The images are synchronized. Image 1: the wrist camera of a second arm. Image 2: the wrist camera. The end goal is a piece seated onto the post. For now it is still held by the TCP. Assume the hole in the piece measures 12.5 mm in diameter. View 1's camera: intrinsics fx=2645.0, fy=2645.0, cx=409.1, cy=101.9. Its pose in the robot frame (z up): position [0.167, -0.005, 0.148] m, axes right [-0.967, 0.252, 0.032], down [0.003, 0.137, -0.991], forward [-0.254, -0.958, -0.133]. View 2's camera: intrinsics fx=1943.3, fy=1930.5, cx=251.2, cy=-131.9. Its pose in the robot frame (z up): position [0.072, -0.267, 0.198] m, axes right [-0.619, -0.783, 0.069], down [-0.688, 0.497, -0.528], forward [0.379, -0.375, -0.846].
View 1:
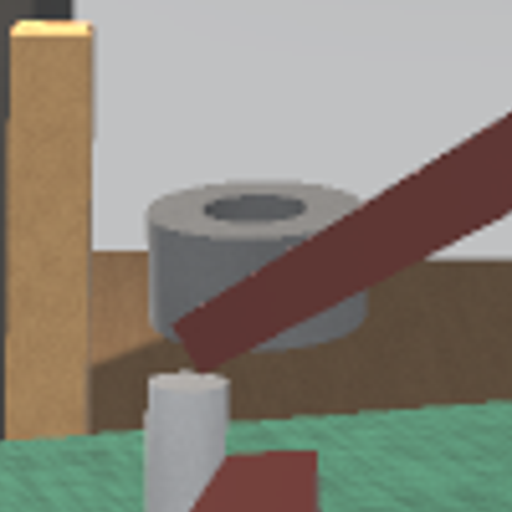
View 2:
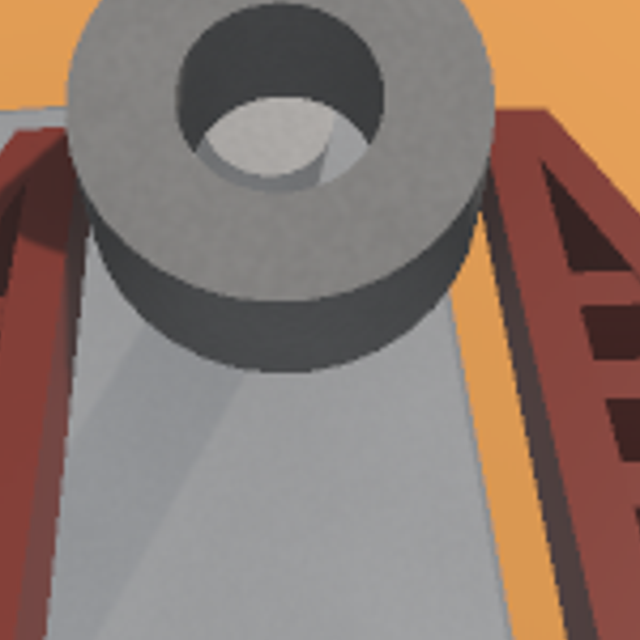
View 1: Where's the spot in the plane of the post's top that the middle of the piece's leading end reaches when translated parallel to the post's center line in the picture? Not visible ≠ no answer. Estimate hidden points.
(256, 390)
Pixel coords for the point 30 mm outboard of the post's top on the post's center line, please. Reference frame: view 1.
(193, 134)
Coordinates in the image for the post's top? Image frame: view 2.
(267, 113)
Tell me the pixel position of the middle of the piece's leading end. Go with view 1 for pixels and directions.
(257, 318)
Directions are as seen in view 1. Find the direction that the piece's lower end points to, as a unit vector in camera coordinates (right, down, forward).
[0.01, 0.97, 0.22]
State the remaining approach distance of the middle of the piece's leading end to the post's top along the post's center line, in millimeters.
9 mm
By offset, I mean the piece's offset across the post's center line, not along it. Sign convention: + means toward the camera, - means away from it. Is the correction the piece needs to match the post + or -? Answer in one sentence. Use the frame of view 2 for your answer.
The correction is -.
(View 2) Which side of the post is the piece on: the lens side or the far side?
the lens side
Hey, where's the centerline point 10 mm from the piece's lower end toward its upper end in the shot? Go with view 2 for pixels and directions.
(280, 119)
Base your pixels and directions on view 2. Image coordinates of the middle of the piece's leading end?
(283, 183)
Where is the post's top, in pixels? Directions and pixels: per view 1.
(187, 381)
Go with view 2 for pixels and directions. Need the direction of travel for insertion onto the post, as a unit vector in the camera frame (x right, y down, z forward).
[-0.07, 0.53, 0.85]
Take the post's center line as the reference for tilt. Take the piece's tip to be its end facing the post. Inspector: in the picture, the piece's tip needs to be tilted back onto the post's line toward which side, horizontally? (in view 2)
Left
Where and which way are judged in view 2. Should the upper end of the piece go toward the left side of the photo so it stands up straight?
No
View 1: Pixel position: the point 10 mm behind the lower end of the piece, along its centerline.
(256, 237)
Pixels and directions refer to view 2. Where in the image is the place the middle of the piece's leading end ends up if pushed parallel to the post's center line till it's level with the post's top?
(272, 232)
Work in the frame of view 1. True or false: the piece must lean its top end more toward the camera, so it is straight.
False
